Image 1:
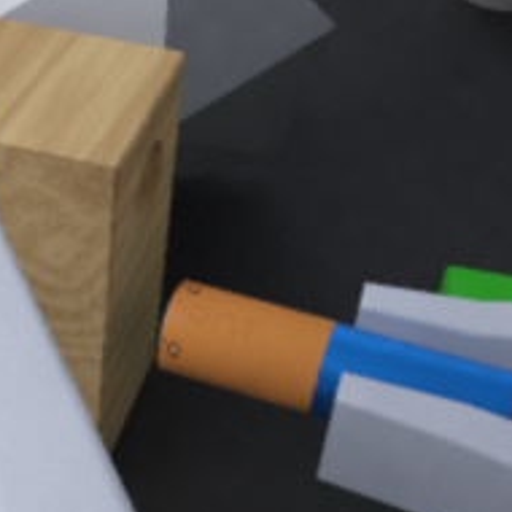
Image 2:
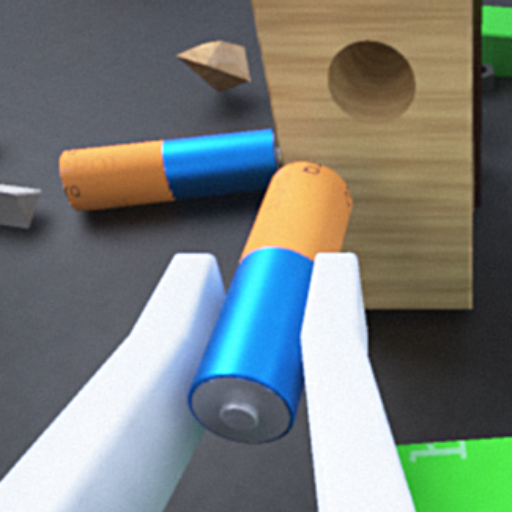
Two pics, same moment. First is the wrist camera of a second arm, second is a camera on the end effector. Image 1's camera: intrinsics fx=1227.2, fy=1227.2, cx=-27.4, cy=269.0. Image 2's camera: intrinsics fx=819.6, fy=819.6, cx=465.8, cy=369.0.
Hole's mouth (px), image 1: (148, 186)
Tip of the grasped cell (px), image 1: (171, 324)
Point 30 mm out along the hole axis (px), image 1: (343, 230)
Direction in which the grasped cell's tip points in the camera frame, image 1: [-0.90, -0.26, 0.35]
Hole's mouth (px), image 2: (371, 83)
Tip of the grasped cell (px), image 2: (311, 196)
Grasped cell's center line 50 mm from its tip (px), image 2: (240, 411)
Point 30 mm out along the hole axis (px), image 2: (352, 185)
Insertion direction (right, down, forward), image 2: [0.01, -0.72, 0.69]
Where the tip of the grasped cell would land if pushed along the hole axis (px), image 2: (318, 169)
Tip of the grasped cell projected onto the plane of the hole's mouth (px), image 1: (119, 310)
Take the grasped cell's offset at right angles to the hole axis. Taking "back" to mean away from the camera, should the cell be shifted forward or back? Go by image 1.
forward
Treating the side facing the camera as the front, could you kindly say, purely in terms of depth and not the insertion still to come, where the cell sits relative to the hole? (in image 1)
Behind it
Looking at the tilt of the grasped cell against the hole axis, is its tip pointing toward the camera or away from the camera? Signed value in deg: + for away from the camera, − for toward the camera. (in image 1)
2
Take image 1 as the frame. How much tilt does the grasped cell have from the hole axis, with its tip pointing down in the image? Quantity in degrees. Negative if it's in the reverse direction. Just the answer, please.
-2
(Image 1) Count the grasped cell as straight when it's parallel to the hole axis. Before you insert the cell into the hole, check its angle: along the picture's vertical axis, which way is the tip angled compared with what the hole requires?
Up
